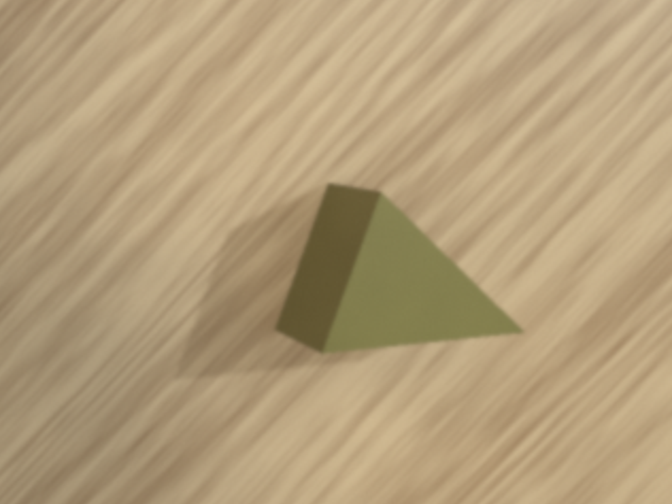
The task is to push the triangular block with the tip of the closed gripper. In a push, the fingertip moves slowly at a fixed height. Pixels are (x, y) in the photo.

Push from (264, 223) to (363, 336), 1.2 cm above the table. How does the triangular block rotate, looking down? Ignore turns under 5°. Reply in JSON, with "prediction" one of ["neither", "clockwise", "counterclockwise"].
{"prediction": "counterclockwise"}
